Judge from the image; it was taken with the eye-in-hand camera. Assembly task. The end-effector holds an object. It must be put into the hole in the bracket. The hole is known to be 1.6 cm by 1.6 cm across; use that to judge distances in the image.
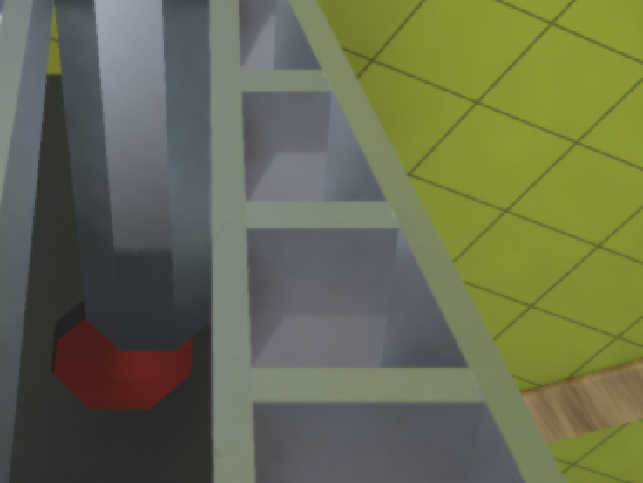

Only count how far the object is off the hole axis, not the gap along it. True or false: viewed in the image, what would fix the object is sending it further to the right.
False

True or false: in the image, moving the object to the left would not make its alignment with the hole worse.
True
